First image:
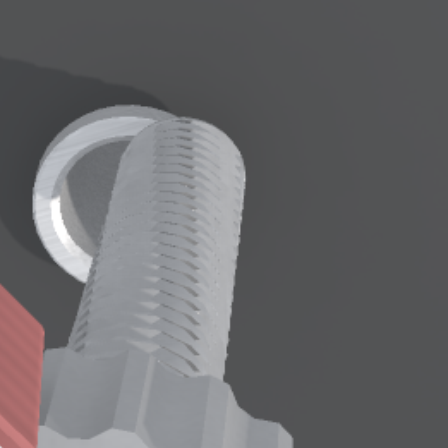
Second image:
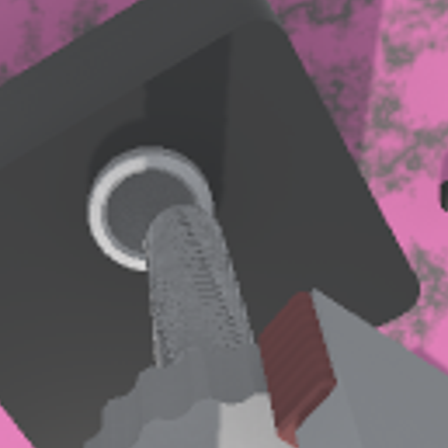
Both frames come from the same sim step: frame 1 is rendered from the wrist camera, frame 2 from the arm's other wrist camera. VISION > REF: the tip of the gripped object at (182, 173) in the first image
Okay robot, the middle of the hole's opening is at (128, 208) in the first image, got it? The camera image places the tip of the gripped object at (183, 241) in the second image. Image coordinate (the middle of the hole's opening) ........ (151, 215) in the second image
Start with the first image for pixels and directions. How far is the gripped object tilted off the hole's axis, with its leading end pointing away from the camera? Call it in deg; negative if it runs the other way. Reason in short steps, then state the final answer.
Leading end at (182, 173)
50 mm back along its center line: (147, 349)
If it were straight, that would be at (177, 361)
The difference has a component of 8.4 px toward the camera
At about 8.81 px/mm, that's 8.4 / 8.81 = 1.0 mm
Its back end leans asin(1.0 / 50) = 1° that way, so its leading end points away from the camera
=> 1
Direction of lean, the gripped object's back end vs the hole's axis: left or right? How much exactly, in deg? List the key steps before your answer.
Leading end at (182, 173)
50 mm back along its center line: (147, 349)
If it were straight, that would be at (177, 361)
The difference has a component of 30.8 px left
At about 10.0 px/mm, that's 30.8 / 10.0 = 3.1 mm
Its back end leans asin(3.1 / 50) = 4° that way, so its leading end points right
=> Left, 4 degrees
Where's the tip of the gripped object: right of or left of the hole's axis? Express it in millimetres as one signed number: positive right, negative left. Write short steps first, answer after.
Leading end at (182, 173), hole at (128, 208)
Gap along the axis ≈ 0.6 mm
Pushed straight in, it lands at (182, 172)
Its miss has a component of 51.7 px right
Scale that way ≈ 8.05 px/mm
Offset = 51.7 / 8.05 = 6.4 mm
=> 6.4
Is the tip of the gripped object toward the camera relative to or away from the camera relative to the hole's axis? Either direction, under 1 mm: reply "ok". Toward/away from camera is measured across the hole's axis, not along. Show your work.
The first image: leading end at (182, 173), hole at (128, 208)
The second image: leading end at (183, 241), hole at (151, 215)
Let g be the gap along the axis, d the offset away from the first image's camera, and s the offset to the right in the first image
s ≈ 6.4 mm
In the first image it looks -4.9 mm out along the axis: 0.4 g + 0.92 d - 0.03 s = -4.9
In the second image it looks 6.0 mm across the axis (right is positive): -1.0 d + 0.09 s = 6.0
Solving: g = 0.7 mm, d = -5.4 mm
=> Toward
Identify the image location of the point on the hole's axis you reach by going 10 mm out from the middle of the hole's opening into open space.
(125, 240)
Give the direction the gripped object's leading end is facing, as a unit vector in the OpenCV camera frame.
[0.22, -0.34, 0.92]
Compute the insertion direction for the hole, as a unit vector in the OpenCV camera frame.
[0.16, -0.36, 0.92]
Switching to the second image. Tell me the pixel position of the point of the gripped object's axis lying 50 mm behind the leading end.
(204, 349)
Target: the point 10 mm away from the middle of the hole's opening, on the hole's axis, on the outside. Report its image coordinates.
(152, 235)
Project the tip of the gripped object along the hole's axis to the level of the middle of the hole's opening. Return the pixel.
(183, 240)
